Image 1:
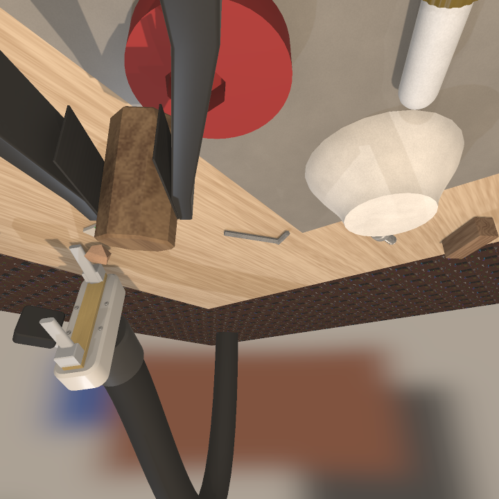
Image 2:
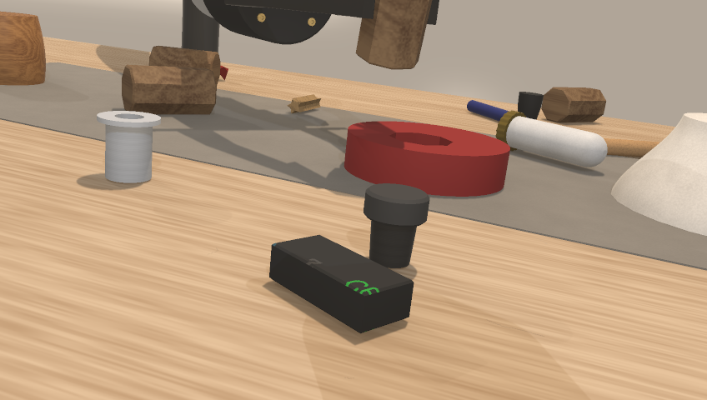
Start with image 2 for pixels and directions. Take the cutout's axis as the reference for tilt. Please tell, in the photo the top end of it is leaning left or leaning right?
right
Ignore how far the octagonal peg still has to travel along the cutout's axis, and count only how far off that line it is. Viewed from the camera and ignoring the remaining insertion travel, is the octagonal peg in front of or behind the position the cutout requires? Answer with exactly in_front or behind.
behind
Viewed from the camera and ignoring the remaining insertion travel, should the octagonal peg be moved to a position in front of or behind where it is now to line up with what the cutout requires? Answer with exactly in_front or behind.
in_front
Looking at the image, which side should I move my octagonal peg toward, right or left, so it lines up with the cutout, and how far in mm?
Right, 21.4 mm
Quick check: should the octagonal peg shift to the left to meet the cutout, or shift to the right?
It should shift to the right.
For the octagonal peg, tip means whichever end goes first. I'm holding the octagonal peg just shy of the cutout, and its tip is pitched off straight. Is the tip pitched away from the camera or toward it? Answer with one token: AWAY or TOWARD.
AWAY
